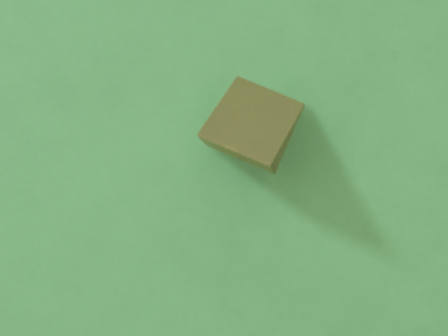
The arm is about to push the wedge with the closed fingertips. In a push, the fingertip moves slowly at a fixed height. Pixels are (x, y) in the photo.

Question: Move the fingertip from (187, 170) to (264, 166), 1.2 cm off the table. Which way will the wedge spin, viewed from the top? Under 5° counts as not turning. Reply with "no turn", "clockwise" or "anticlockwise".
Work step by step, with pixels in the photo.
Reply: In the photo, it goes mostly right.
The center of mass is at (249, 131).
The push's line passes below the center of mass.
Pushing right, below the center of mass, turns it counterclockwise.
Answer: anticlockwise
